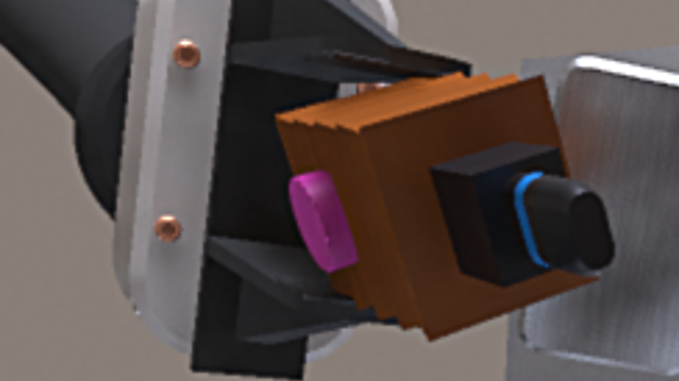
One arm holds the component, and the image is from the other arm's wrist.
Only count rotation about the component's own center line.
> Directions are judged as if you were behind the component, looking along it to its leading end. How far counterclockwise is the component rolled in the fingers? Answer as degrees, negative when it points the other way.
-25.4
